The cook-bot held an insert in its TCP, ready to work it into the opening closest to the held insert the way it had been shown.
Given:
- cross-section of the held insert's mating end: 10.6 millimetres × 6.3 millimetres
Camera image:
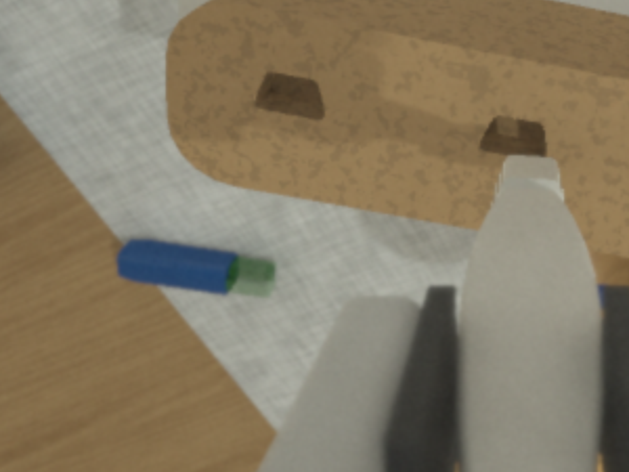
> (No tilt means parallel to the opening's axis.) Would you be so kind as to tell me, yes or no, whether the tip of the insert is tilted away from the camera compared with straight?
Yes
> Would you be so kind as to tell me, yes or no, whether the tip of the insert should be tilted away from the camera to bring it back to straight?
No
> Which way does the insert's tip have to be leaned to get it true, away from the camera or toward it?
Toward
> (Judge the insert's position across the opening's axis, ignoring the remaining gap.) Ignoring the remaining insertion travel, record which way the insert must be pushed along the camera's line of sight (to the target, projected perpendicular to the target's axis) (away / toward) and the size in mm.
Toward, 2 mm
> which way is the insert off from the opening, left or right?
right
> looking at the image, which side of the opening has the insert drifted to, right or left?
right
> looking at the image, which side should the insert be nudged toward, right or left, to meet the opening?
left
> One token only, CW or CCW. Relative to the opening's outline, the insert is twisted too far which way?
CCW
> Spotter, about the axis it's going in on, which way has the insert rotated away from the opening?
Counterclockwise
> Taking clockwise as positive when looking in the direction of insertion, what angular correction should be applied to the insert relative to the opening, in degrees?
7°
